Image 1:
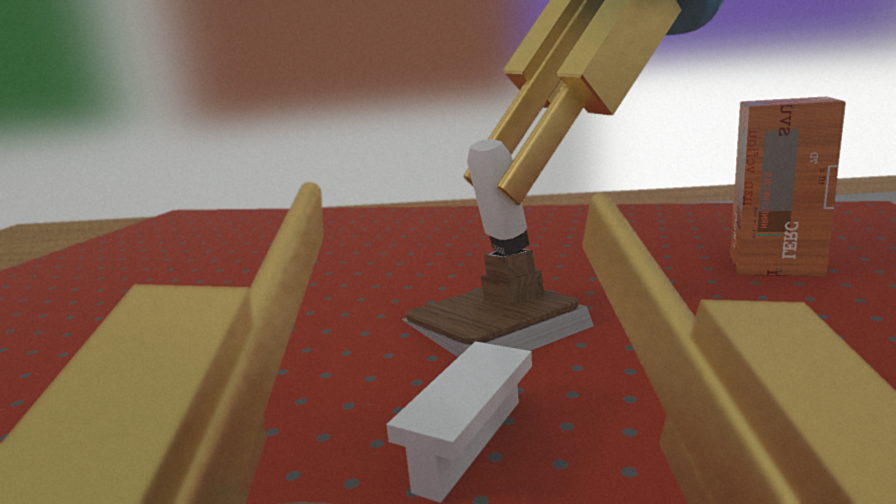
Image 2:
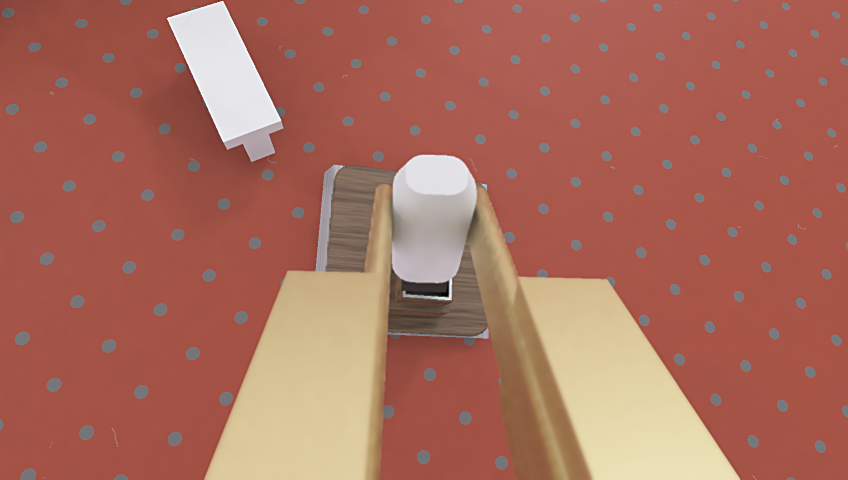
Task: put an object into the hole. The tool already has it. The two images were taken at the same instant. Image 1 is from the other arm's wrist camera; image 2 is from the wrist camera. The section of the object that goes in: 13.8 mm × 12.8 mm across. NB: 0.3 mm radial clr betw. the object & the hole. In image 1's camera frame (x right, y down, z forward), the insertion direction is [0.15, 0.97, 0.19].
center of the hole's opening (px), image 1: (507, 252)
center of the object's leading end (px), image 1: (509, 247)
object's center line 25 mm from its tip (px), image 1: (498, 199)
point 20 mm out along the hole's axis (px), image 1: (502, 210)
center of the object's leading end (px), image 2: (423, 273)
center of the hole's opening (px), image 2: (428, 275)
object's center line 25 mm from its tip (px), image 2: (429, 232)
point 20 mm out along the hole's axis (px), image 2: (446, 261)
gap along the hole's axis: 2.5 mm
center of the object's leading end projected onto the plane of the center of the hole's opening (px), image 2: (421, 274)
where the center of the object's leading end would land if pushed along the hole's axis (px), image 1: (510, 252)
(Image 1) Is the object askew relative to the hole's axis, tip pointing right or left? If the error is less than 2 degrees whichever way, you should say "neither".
right
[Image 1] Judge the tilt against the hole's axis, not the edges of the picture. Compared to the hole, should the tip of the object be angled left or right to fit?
Left.
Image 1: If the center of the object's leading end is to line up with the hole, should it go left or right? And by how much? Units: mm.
1.2 mm left
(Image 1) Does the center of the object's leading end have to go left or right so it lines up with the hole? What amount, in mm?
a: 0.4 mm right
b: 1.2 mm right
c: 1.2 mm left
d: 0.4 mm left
c
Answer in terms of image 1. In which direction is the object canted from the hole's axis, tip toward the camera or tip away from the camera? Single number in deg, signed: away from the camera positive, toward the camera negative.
+17
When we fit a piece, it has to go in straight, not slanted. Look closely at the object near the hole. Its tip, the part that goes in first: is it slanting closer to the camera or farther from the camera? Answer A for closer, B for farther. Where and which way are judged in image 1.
B
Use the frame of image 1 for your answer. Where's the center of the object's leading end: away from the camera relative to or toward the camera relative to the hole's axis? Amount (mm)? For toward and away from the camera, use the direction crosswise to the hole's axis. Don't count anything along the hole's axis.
1.7 mm toward
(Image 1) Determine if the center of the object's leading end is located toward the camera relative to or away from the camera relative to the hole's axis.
toward
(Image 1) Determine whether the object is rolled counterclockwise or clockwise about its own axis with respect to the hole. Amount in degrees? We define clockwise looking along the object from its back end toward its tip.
1 degree clockwise
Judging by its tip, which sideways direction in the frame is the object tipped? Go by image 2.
Right
